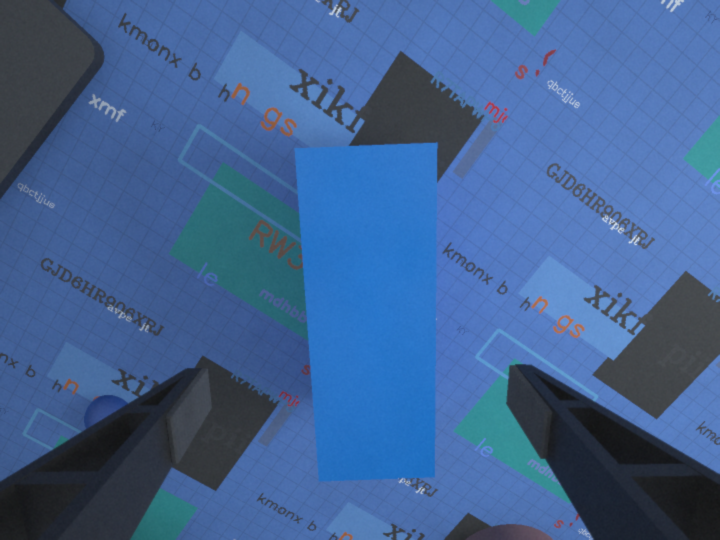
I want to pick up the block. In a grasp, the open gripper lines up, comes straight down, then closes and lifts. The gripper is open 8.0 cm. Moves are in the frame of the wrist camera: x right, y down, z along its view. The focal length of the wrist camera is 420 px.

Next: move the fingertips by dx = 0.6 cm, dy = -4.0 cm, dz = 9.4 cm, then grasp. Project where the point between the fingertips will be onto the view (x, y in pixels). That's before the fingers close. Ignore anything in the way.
[371, 251]

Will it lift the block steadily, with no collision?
Yes.
